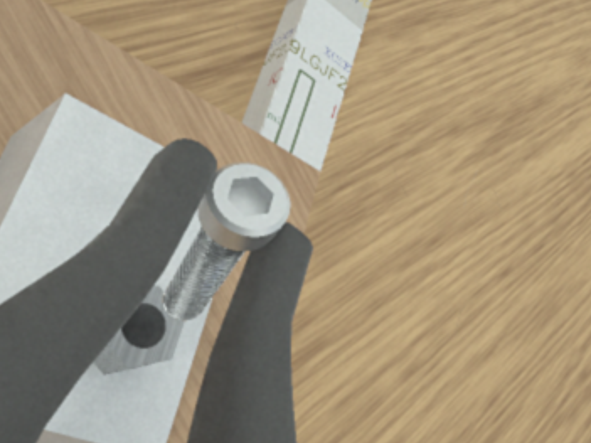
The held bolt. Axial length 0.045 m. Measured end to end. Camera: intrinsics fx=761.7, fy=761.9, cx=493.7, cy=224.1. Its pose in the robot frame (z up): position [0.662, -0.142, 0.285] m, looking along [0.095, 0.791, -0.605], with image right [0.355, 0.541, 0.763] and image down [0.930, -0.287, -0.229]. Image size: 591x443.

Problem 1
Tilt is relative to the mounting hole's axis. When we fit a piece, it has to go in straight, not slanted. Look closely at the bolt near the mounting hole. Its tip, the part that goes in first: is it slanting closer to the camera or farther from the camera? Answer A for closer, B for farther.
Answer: B
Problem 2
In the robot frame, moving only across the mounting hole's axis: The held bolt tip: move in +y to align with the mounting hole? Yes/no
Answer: no
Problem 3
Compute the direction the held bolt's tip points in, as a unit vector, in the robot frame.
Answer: [0.28, 0.18, -0.94]
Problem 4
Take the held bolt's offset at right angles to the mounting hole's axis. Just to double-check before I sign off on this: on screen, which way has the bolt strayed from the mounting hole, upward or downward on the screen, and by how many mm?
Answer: Upward, 2 mm
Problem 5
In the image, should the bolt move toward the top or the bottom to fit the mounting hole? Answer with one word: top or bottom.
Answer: bottom
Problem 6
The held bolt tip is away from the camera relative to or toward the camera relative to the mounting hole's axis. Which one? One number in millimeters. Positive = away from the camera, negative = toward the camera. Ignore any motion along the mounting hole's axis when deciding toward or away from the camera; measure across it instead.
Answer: 3
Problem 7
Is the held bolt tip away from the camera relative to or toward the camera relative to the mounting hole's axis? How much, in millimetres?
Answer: away, 3 mm
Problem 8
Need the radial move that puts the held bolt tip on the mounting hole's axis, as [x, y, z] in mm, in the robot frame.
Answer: [1.8, -3.1, 0.0]
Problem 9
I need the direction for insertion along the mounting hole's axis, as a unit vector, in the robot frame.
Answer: [0.00, 0.00, -1.00]
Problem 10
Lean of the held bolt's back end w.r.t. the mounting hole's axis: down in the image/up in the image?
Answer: up
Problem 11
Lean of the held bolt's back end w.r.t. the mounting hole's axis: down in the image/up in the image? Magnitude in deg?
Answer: up, 15°
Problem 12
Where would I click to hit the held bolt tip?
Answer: (183, 301)
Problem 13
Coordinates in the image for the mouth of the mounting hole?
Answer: (144, 325)
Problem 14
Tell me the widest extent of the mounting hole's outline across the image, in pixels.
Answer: 46 px
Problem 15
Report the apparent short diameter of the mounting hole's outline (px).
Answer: 45 px
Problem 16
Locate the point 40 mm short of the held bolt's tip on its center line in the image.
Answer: (241, 210)
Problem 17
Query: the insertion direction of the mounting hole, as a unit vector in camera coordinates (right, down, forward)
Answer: [-0.76, 0.23, 0.60]
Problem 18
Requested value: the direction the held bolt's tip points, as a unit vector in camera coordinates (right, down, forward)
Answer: [-0.52, 0.42, 0.74]
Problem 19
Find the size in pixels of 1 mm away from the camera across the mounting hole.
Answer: 5.0
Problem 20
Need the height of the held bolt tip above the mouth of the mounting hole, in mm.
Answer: 11 mm
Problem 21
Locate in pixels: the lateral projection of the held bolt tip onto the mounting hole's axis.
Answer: (173, 316)
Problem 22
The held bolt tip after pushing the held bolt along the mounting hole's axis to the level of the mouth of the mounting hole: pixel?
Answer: (154, 311)
